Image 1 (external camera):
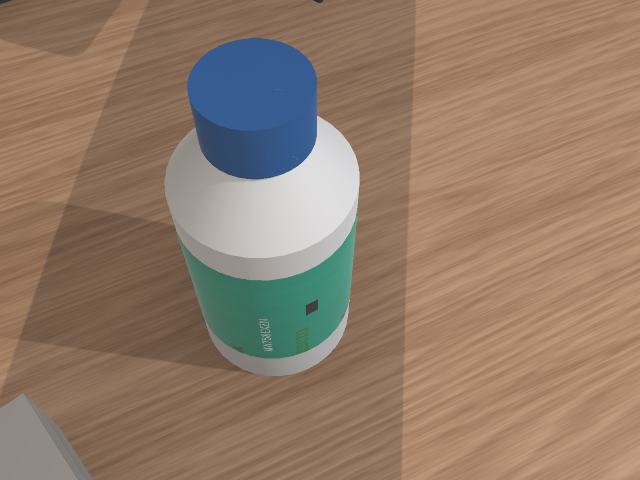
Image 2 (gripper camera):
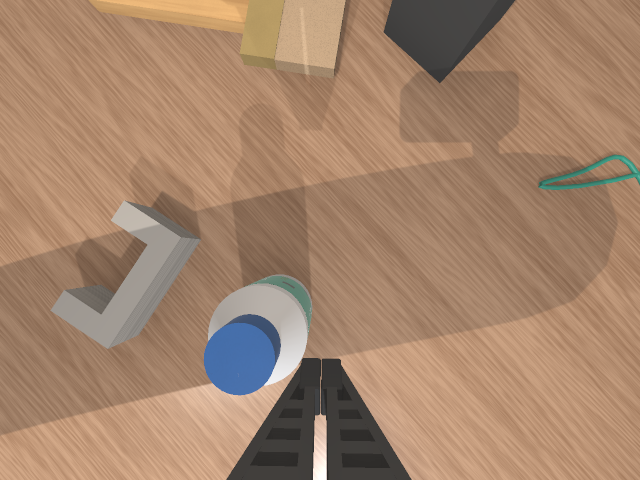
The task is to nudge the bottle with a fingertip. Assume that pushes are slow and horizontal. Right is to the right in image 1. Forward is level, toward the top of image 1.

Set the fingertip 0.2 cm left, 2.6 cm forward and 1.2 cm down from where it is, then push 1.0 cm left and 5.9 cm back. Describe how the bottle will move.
It starts to tip over.
